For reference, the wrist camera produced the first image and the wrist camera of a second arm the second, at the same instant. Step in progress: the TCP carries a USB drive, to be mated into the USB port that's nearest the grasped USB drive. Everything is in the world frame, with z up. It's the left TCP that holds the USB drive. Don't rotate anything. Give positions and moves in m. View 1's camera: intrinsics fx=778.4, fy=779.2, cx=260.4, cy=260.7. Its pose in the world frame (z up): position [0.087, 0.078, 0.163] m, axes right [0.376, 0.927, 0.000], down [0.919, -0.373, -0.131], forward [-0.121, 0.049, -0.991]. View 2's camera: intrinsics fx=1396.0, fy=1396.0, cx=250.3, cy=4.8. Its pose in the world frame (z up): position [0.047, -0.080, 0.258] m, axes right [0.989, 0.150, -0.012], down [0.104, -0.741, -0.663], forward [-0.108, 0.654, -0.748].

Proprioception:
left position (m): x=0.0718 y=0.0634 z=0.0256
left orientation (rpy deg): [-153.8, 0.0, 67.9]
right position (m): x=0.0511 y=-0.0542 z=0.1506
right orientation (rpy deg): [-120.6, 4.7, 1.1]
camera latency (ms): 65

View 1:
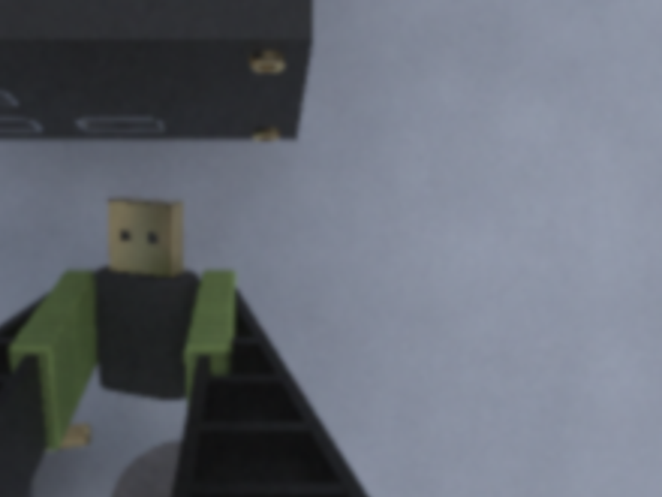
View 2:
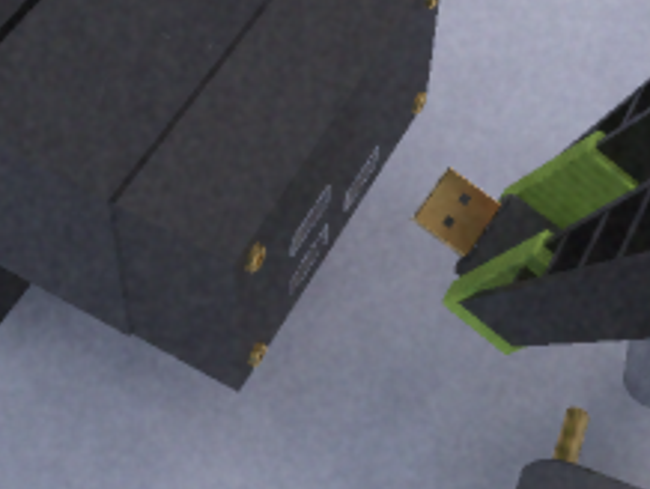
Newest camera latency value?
65 ms
